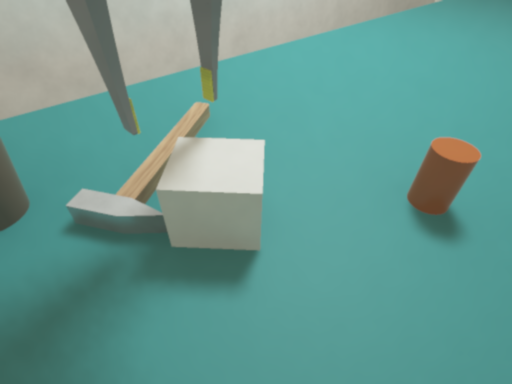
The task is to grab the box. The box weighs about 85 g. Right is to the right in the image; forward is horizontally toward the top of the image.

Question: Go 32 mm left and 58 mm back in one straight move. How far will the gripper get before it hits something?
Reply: All the way
